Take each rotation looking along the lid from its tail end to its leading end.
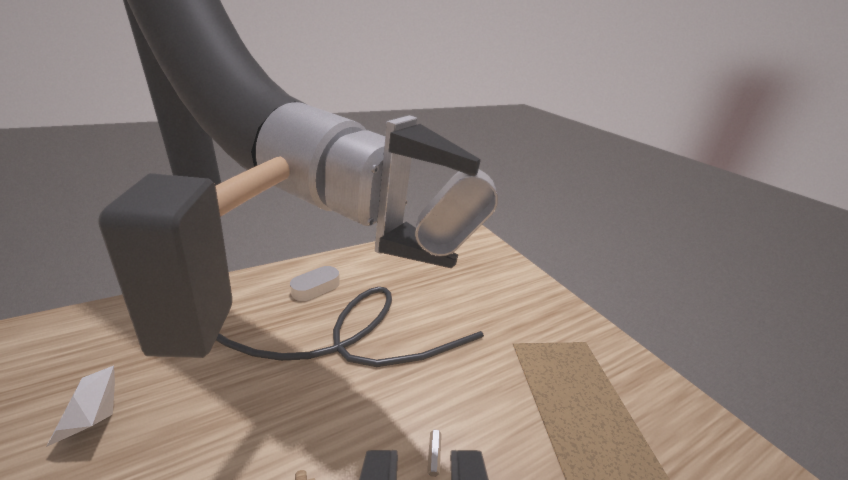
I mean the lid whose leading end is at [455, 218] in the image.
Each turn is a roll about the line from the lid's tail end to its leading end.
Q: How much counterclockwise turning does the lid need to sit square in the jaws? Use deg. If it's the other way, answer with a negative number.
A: -30

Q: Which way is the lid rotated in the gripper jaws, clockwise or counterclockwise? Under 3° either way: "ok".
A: Counterclockwise
